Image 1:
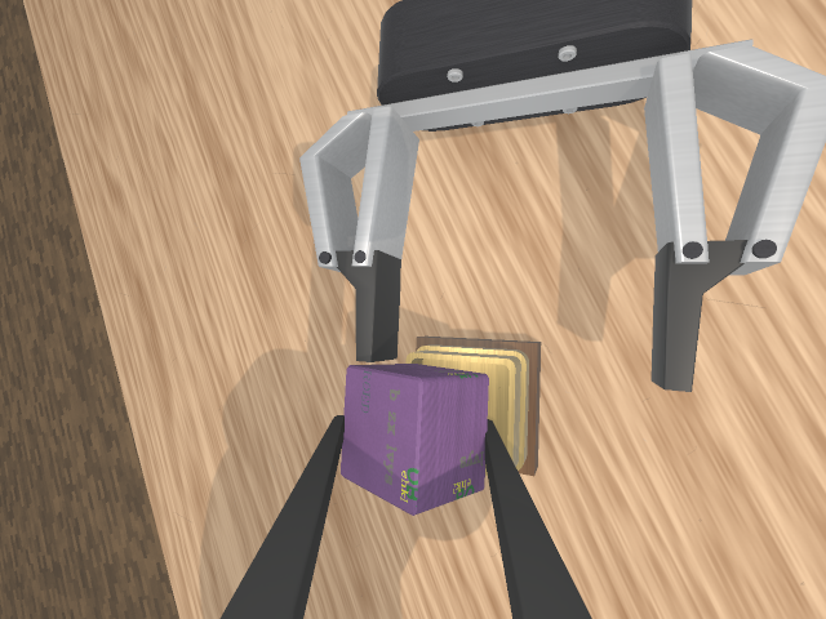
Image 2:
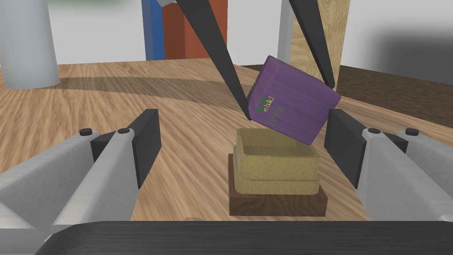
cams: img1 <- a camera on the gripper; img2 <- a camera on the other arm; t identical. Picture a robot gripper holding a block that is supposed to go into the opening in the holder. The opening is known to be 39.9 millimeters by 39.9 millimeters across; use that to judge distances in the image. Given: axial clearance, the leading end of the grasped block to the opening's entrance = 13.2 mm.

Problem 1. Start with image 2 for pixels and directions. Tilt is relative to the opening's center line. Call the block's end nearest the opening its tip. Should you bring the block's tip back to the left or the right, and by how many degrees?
The right, 24°
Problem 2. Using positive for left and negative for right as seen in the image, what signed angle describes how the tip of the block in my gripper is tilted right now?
24°
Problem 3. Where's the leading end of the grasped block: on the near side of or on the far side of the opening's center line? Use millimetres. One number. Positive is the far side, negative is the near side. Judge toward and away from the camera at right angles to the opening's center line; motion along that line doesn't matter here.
0
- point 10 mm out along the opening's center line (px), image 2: (275, 126)
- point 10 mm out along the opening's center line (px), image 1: (447, 417)
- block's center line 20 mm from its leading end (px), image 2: (292, 91)
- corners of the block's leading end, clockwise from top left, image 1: (414, 365), (488, 376), (484, 488), (409, 458)
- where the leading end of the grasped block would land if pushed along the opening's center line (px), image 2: (273, 141)
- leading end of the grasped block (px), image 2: (275, 120)
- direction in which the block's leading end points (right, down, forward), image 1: [0.74, 0.07, 0.67]
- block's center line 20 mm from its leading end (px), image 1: (403, 427)
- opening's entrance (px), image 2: (274, 141)
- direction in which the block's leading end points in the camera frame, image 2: [-0.43, 0.83, 0.35]
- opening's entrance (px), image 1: (456, 412)
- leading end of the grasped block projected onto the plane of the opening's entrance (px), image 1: (456, 413)
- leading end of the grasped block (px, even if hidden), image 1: (445, 420)
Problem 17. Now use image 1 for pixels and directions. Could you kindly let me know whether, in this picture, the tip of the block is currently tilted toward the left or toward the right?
The tip is tilted toward the right.
